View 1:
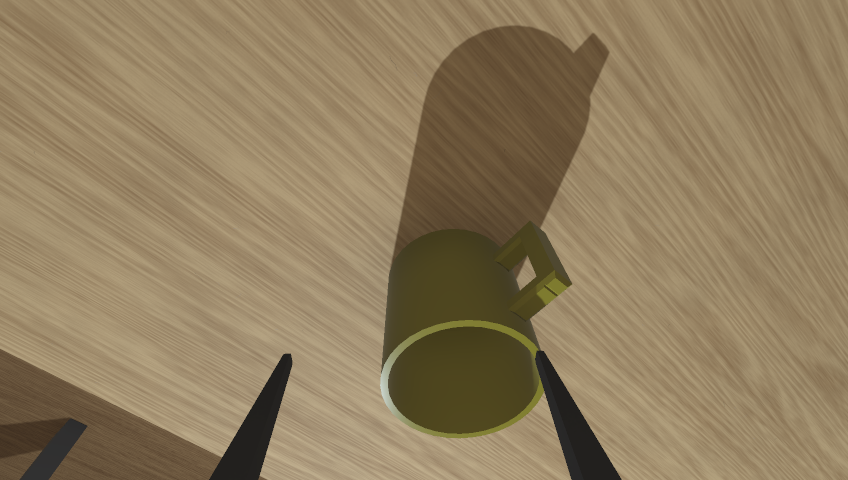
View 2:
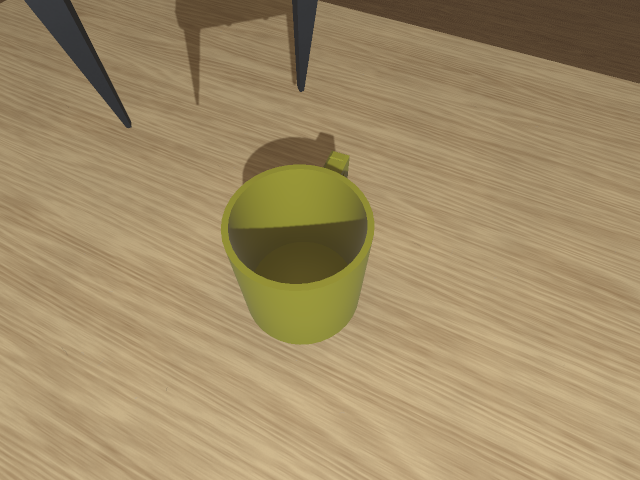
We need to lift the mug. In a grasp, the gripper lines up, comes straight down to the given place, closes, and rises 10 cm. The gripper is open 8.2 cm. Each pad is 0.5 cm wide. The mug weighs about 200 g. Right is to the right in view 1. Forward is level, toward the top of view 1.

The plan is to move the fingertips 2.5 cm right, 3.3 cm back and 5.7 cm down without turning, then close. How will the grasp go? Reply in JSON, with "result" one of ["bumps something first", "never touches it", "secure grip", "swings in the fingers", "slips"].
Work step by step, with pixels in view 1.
Open fingertips: (382, 321) and (551, 319)
Their height above the table: 5.9 cm
Way in: clear.
The fingers overlap it by 2.1 cm from their tips.
Width at the pads: 6.8 cm
Once gripped, the pads press on it about 10° from head-on.
Weight: about 200 g
Center of mass: (462, 312), 1.6 cm horizontally from the middle of where it's gripped
The pads can hold that.
Answer: {"result": "secure grip"}

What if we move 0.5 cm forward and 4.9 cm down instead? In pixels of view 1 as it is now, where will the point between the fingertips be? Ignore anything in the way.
(413, 262)

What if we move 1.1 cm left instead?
(382, 356)

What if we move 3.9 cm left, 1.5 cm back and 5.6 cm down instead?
(328, 293)

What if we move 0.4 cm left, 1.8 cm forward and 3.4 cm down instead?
(402, 256)
